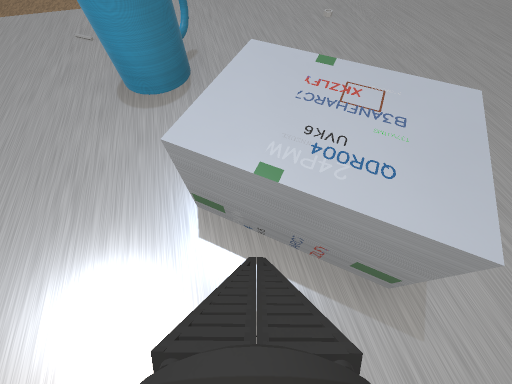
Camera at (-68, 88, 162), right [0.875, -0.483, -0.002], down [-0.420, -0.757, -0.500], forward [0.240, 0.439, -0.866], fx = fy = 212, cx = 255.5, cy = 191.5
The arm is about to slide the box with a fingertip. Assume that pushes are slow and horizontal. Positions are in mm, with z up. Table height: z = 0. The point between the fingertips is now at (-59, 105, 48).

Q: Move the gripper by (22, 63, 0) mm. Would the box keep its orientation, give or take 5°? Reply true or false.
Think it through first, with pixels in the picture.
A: The push goes from (256, 270) to (240, 166).
In the picture, it goes mostly up.
The center of mass is at (316, 157). Projected to the push's height, it's at (319, 149).
The push's line passes left of the center of mass.
Pushing up, left of the center of mass, turns it clockwise.
Answer: false

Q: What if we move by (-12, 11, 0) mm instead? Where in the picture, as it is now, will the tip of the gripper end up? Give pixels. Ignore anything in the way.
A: (225, 263)

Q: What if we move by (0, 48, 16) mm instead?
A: (213, 184)

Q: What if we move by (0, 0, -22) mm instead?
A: (256, 277)

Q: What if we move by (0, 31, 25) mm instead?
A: (224, 201)
